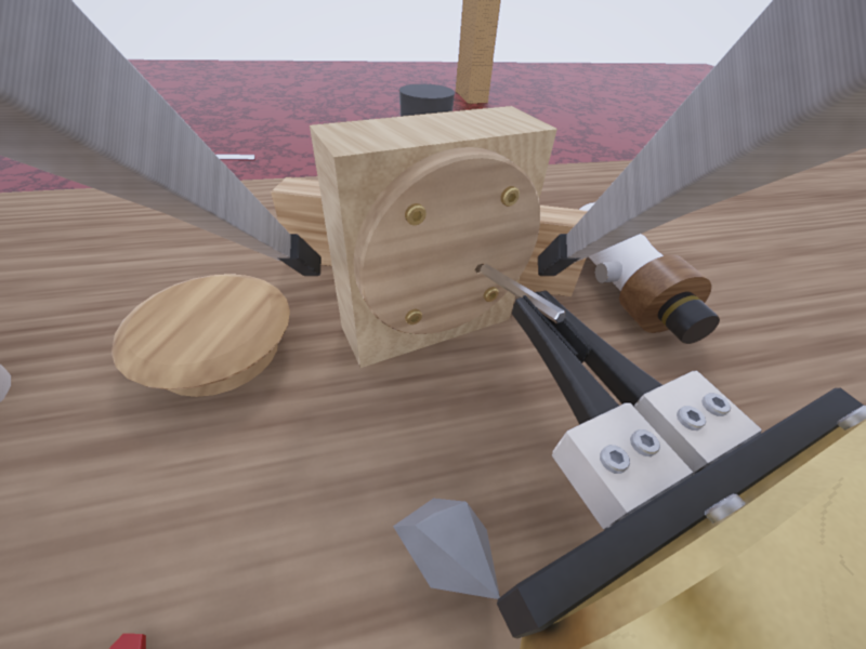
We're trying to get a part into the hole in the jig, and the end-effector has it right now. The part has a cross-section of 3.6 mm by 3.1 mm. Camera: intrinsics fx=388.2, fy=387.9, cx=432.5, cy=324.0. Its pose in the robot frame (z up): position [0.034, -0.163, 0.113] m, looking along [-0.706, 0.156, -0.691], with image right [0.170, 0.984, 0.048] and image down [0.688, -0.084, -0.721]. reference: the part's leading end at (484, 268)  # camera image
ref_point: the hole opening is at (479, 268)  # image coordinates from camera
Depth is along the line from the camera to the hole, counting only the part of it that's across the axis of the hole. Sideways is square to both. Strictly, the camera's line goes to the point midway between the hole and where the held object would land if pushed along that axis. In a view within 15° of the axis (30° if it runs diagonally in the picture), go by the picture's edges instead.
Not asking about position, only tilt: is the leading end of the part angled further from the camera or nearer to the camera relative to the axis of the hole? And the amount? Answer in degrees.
Further, 12°
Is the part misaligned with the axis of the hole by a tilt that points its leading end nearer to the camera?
No
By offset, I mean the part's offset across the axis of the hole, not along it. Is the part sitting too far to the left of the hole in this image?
No
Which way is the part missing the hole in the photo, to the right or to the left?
It's missing it to the right.
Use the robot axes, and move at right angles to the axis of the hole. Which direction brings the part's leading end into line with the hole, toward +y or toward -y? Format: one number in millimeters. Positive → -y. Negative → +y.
-0.2
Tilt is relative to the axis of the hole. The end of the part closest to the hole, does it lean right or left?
It leans left.
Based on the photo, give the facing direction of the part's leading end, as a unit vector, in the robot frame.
[-0.94, -0.25, -0.25]
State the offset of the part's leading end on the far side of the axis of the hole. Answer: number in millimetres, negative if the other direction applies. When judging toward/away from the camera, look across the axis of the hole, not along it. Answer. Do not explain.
-1.4
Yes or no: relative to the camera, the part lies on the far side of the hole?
No
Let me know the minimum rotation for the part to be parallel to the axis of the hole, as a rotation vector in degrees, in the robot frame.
[-4, 14, 1]
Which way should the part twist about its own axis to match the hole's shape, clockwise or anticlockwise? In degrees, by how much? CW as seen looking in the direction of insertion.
Can't tell exactly from this view: probably between 20° clockwise and 16° anticlockwise. A closer look or another angle would help.
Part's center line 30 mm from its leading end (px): (543, 306)
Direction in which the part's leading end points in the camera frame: [-0.42, -0.44, 0.79]
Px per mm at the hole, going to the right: 3.1
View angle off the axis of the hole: 49°
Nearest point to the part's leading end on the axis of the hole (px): (484, 272)
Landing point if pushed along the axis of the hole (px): (480, 264)
